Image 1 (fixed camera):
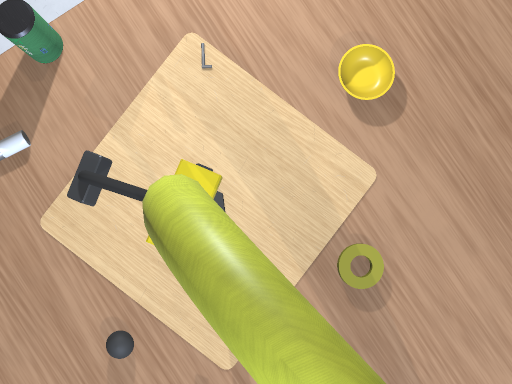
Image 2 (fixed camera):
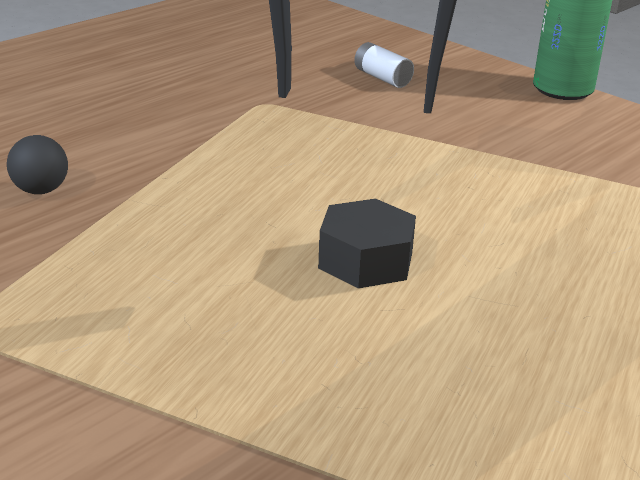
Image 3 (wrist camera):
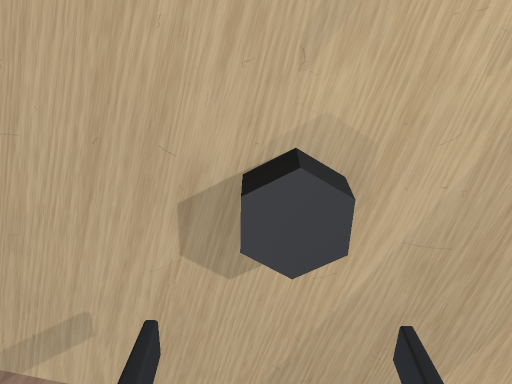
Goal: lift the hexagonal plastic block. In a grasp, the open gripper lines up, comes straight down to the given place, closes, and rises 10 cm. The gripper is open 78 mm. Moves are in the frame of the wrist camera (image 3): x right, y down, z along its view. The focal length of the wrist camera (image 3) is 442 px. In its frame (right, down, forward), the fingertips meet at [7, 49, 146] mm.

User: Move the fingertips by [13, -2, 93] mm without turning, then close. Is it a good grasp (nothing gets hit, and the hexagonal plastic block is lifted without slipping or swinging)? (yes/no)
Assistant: no
